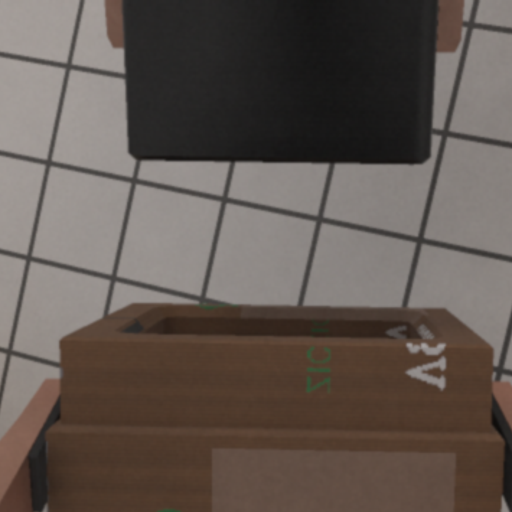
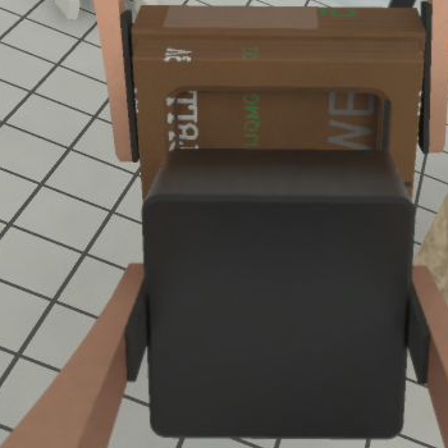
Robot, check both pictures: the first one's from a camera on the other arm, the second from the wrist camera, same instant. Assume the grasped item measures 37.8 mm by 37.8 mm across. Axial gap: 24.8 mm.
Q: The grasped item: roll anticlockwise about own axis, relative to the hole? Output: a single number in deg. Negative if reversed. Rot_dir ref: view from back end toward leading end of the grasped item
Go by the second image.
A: 0
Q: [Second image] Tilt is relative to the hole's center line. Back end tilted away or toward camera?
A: toward
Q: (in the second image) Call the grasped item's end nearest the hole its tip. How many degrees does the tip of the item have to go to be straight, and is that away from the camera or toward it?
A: 12°, toward the camera
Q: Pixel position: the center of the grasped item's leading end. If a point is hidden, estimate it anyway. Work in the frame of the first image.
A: (283, 141)
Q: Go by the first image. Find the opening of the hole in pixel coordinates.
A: (283, 320)
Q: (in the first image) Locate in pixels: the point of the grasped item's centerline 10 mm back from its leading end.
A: (284, 66)
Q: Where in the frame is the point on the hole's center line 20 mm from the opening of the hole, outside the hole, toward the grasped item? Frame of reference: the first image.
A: (285, 176)
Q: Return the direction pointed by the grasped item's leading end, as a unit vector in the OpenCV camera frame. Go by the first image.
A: [-0.01, 0.94, 0.35]
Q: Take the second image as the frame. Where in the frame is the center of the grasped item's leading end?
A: (278, 257)
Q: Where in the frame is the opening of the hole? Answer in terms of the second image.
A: (277, 190)
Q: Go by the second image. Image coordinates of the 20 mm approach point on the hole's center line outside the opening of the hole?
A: (276, 242)
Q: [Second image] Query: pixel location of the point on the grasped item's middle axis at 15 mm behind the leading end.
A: (277, 288)
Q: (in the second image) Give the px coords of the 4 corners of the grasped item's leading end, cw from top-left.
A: (168, 151), (389, 153), (380, 355), (174, 353)
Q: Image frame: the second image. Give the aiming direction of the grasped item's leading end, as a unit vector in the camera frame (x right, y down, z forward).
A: [0.00, -0.35, 0.94]
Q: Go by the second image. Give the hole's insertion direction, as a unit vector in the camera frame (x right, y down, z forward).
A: [0.00, -0.53, 0.85]
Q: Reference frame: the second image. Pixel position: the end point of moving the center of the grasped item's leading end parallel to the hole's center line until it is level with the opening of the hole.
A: (278, 191)
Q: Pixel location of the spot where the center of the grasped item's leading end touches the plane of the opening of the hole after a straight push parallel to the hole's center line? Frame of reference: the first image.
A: (281, 320)
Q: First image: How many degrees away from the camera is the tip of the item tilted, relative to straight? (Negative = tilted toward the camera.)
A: 12°
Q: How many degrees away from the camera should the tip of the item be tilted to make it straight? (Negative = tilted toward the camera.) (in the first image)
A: -12°
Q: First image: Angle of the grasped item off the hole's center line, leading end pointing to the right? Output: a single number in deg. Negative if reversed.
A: 0
